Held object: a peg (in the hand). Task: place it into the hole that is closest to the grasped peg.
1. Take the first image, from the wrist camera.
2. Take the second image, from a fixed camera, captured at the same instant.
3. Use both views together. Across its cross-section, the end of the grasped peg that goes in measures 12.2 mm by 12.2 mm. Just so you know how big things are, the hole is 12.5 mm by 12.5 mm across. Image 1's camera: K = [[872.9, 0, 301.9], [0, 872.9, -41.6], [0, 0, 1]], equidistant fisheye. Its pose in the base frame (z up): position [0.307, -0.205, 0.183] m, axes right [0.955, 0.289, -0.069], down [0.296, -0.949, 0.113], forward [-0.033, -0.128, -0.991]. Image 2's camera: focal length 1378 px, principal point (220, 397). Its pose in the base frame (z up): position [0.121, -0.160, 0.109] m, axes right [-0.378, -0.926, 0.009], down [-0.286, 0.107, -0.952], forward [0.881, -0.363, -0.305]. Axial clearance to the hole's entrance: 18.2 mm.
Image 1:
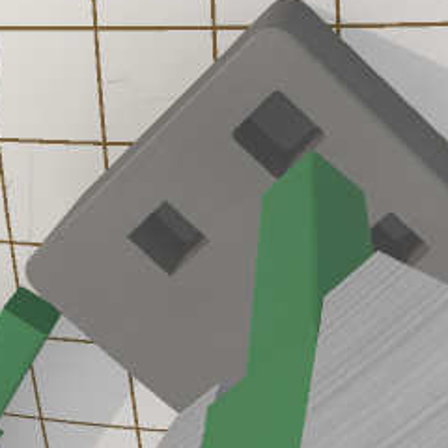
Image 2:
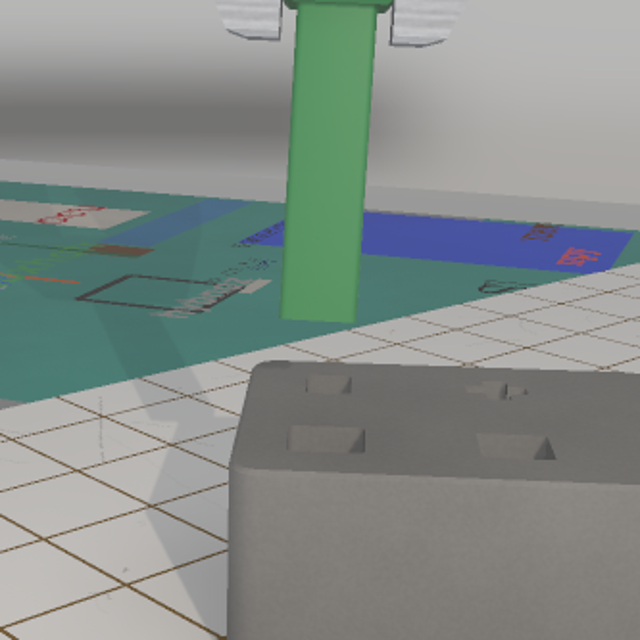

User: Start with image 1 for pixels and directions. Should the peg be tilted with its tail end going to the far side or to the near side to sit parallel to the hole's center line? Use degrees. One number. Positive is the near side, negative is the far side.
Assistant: 5
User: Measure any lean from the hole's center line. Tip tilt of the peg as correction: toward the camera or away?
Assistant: As correction, the tip should be tilted 5° away from the camera.
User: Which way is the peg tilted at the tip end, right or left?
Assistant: Left
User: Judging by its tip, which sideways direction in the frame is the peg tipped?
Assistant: Left
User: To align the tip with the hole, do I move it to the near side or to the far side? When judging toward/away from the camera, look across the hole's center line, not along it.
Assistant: near side
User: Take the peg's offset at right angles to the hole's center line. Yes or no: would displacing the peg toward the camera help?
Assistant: Yes
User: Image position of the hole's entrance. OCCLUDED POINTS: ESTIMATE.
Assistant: (278, 135)
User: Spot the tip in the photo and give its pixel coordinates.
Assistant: (313, 196)
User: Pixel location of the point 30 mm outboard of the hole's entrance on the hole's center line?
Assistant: (258, 199)
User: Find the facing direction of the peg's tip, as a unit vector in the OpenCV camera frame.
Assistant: [0.00, -0.22, 0.98]
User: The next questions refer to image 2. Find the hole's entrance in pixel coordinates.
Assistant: (325, 439)
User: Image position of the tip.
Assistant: (317, 316)
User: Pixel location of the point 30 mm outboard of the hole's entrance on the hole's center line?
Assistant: (332, 255)
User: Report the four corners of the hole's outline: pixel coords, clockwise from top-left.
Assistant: (288, 425), (364, 427), (365, 453), (285, 450)
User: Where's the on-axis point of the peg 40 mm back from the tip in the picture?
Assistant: (333, 63)
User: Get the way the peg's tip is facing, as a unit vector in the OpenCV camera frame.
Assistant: [-0.05, 0.98, 0.19]
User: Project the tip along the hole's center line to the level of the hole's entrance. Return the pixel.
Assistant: (314, 422)
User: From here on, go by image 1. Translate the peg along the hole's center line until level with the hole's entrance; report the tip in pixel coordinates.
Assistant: (319, 158)
